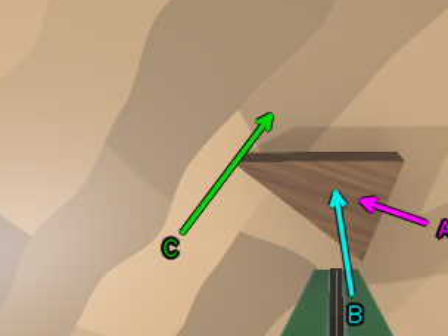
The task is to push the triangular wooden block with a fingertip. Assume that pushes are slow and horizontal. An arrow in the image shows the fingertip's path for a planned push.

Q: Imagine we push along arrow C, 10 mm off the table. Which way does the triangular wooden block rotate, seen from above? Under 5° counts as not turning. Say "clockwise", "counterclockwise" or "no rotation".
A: clockwise
